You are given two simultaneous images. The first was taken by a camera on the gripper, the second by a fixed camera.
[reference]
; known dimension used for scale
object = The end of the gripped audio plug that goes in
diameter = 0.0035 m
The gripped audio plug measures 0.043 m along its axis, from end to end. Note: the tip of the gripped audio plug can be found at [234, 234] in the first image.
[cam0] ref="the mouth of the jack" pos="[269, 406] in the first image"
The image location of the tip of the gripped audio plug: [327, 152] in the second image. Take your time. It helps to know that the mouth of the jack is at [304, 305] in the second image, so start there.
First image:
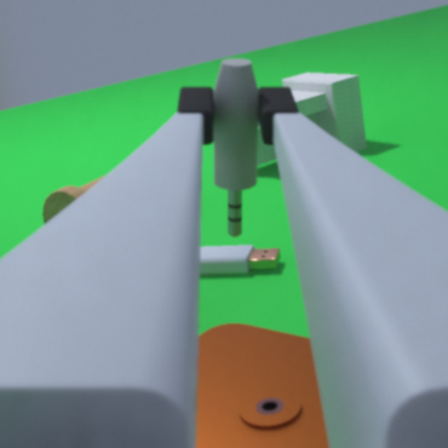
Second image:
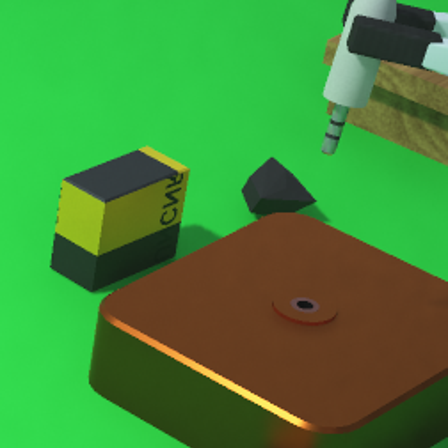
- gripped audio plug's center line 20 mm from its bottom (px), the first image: [235, 158]
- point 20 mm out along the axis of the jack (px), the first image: [259, 332]
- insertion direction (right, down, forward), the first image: [0.14, 0.98, 0.16]
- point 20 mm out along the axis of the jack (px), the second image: [319, 237]
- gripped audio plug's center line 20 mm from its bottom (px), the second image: [352, 76]
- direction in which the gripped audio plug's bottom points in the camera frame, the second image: [-0.17, 0.89, 0.43]
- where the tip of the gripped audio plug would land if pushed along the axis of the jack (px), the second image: [295, 309]
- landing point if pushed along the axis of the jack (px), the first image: [259, 402]

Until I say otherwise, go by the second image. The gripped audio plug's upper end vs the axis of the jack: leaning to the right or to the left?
right

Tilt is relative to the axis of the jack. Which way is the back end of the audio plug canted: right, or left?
It's canted right.

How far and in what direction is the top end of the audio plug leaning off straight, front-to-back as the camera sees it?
9° away from the camera

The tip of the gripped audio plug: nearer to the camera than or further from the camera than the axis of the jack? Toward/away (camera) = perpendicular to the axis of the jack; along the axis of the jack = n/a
nearer

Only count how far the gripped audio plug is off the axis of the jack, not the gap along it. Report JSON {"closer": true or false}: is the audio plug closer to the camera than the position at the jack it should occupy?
{"closer": true}

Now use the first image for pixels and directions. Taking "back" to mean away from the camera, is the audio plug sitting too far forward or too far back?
too far back

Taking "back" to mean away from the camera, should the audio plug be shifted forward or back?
forward
